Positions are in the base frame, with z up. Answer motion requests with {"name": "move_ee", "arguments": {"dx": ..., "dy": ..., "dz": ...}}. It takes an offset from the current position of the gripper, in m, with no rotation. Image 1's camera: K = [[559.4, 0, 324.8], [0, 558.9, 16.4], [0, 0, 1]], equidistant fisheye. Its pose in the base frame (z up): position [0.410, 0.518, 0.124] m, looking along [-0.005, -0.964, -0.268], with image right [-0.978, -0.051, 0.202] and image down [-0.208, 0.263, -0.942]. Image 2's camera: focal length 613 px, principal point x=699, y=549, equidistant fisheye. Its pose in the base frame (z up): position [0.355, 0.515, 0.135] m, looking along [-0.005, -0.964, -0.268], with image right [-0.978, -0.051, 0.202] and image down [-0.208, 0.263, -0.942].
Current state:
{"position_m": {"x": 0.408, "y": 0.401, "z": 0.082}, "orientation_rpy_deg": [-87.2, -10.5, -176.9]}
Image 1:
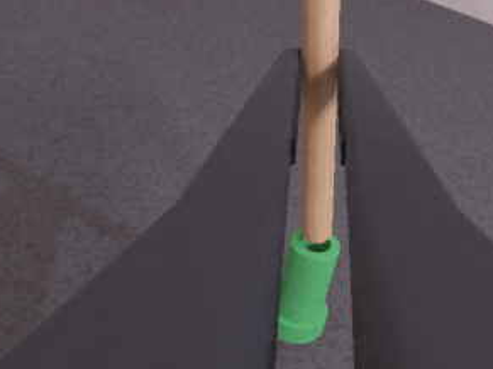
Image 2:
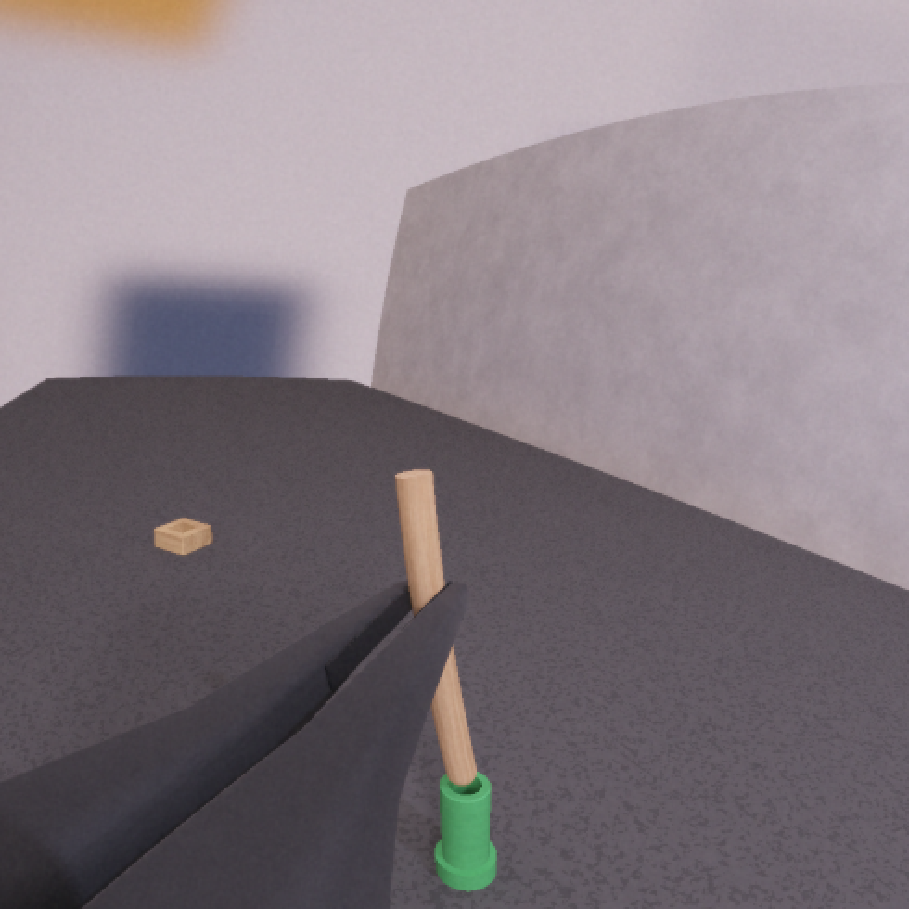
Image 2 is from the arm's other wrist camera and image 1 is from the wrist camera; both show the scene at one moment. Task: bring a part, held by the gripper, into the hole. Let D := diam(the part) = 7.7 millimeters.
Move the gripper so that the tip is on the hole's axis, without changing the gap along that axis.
{"name": "move_ee", "arguments": {"dx": 0.000, "dy": -0.001, "dz": 0.000}}
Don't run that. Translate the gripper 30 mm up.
{"name": "move_ee", "arguments": {"dx": 0.000, "dy": 0.000, "dz": 0.030}}
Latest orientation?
[-87.2, -10.5, -176.9]
